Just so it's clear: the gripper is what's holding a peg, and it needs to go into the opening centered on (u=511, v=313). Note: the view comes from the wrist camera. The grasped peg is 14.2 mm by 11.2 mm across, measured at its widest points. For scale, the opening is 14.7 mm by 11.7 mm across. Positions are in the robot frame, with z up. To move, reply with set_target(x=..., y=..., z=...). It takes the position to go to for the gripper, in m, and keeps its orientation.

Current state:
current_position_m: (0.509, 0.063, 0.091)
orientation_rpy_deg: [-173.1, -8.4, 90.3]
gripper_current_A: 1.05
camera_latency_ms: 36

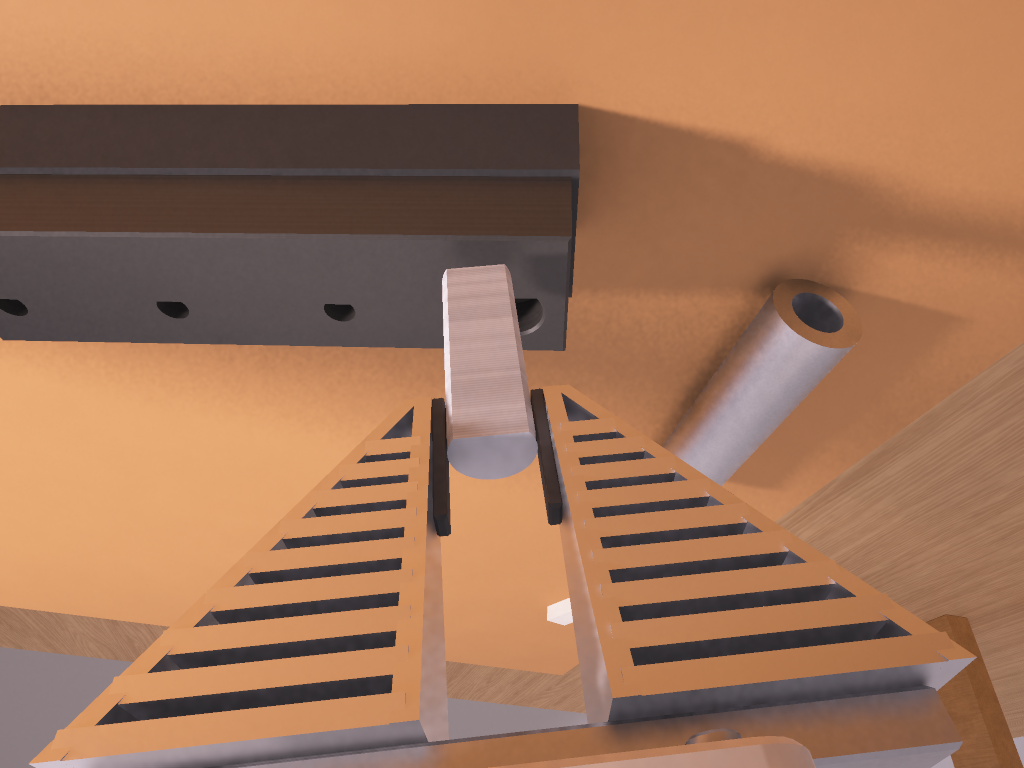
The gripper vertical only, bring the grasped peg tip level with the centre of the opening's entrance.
set_target(x=0.509, y=0.063, z=0.083)
